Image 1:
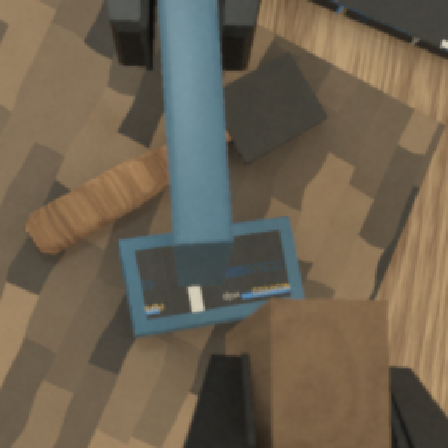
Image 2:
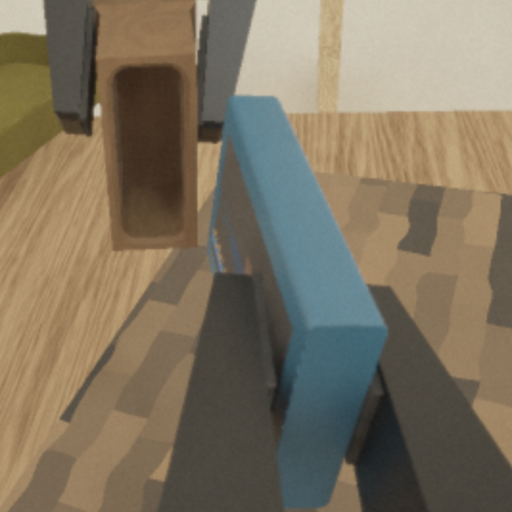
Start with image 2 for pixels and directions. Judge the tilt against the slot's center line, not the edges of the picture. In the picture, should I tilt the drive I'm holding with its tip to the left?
No
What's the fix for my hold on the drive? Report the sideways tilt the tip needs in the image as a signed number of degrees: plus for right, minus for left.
3°
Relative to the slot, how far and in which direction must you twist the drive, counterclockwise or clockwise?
Twist it 6° counterclockwise.
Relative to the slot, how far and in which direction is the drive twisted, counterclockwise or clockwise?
It's twisted 6° clockwise.
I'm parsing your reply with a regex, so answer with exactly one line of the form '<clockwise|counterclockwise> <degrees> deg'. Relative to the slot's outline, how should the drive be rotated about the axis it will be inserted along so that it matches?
counterclockwise 6 deg
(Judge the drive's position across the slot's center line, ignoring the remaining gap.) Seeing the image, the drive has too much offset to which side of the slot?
The right
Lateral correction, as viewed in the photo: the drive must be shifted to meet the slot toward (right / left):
Left
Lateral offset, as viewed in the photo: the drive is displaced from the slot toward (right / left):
Right
